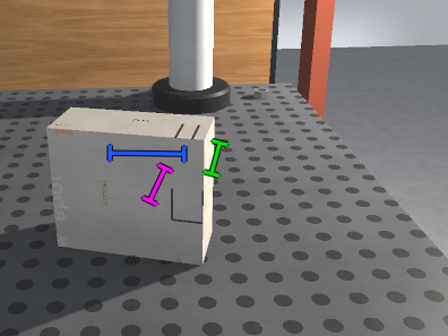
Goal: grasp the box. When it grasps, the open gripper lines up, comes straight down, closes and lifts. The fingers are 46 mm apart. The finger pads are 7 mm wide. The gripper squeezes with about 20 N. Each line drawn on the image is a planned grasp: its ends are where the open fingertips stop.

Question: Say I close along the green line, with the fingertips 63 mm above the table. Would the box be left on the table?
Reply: Yes.
